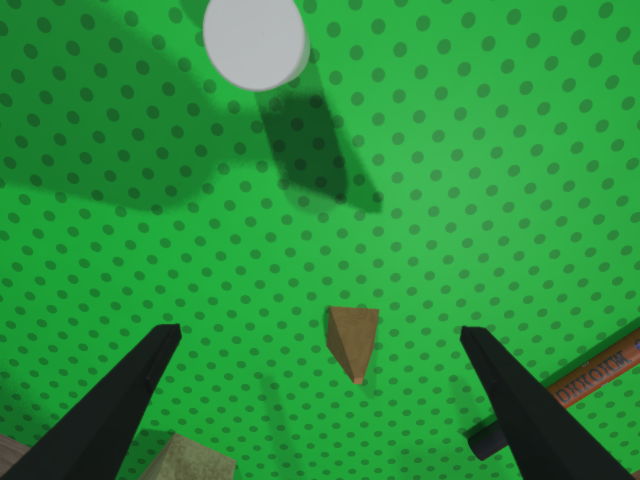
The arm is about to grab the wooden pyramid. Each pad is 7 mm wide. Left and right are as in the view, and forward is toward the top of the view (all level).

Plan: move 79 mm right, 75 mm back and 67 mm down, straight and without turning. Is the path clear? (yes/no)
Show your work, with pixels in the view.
Path of the gripper's tip: (320, 331) to (449, 362)
Height above the table: 82 mm to 14 mm
After 106 mm, a finger hits the wooden pyramid at (341, 362).
Answer: no

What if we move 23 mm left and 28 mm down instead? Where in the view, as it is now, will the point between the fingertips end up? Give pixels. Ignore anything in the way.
(268, 291)

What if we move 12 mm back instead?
(321, 355)

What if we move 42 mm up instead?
(319, 425)
